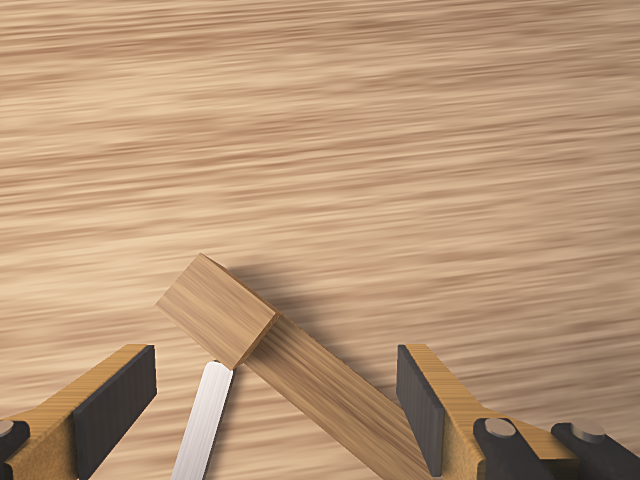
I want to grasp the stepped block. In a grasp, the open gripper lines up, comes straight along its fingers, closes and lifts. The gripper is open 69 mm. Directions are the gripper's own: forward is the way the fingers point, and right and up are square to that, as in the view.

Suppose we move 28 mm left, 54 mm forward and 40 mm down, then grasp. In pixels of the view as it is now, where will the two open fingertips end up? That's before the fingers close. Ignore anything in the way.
(152, 393) and (304, 393)

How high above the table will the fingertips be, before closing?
55 mm

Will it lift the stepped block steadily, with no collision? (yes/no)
no

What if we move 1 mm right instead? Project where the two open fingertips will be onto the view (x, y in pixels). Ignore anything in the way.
(158, 369) and (398, 368)

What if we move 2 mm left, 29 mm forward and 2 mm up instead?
(186, 324) and (372, 324)

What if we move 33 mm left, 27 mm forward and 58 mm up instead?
(86, 169) and (288, 171)

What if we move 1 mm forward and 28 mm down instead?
(162, 456) and (392, 454)

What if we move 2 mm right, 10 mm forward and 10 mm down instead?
(180, 382) and (395, 381)

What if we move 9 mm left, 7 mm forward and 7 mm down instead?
(139, 380) and (361, 380)

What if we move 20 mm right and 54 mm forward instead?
(256, 309) and (410, 309)
